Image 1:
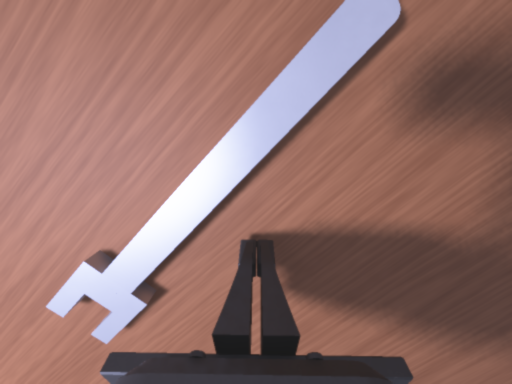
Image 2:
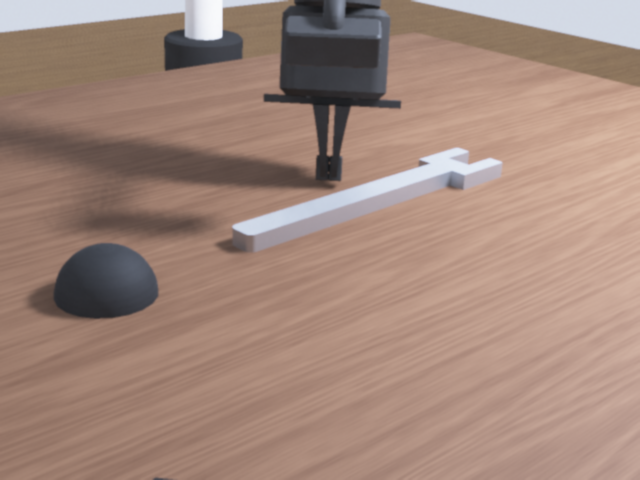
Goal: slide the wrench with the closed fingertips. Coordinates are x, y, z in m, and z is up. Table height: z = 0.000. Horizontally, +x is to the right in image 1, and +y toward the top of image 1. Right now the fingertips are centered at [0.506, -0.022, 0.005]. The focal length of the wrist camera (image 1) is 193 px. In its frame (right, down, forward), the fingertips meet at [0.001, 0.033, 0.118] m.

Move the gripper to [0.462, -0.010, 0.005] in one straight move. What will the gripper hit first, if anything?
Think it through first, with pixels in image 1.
Path of the gripper's tip: [256, 245] to [183, 228]
Height above the table: 0.005 m to 0.005 m
After 0.029 m, a finger hits the wrench at [192, 228].
Answer: The wrench

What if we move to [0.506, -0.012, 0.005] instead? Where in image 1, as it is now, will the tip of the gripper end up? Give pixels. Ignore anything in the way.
[256, 231]

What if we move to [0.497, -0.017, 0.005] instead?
[242, 238]
